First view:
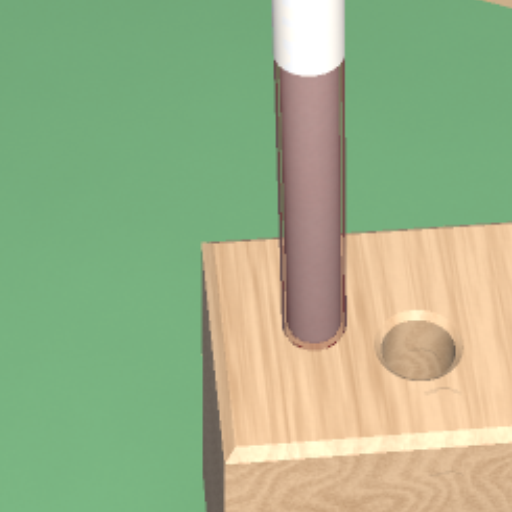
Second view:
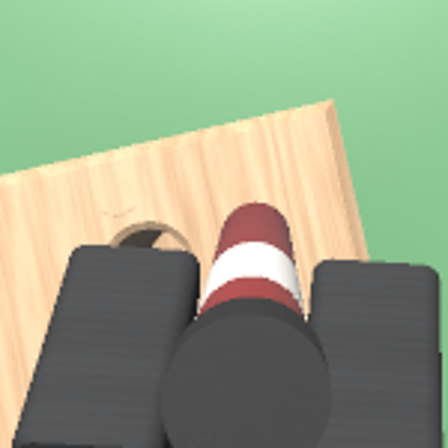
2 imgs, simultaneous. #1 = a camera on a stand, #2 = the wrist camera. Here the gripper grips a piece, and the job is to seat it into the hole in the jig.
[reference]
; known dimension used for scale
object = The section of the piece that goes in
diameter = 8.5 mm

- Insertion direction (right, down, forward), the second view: [-0.07, 0.15, 0.99]
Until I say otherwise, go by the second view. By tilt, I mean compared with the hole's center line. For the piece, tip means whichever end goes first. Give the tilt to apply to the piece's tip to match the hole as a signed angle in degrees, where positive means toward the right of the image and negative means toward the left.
+3°
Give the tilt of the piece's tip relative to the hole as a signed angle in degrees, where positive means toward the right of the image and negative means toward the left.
-3°
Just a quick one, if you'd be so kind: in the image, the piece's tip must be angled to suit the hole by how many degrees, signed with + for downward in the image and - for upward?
+5°
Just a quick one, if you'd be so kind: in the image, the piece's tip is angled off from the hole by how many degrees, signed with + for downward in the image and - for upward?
-5°
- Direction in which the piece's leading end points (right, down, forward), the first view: [-0.01, 0.71, 0.70]
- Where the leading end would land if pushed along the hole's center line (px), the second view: (258, 235)
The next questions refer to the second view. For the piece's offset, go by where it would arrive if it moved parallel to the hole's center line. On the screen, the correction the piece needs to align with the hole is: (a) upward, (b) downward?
(b) downward
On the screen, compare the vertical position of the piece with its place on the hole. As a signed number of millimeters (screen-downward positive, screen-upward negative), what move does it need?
+4.2 mm
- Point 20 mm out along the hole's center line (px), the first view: (427, 251)
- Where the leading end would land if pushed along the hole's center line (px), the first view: (313, 358)
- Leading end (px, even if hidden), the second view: (255, 236)
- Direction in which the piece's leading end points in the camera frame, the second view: [-0.12, 0.07, 0.99]
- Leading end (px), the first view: (314, 329)
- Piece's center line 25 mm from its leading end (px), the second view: (254, 259)
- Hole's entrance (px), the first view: (418, 345)
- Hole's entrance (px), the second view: (148, 269)
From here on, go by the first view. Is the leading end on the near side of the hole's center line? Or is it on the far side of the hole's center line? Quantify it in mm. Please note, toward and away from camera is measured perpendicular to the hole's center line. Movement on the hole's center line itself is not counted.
Near side, 3.4 mm
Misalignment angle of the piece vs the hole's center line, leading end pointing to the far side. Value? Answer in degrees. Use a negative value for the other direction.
-5
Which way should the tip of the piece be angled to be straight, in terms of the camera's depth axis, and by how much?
Away from the camera, 5°
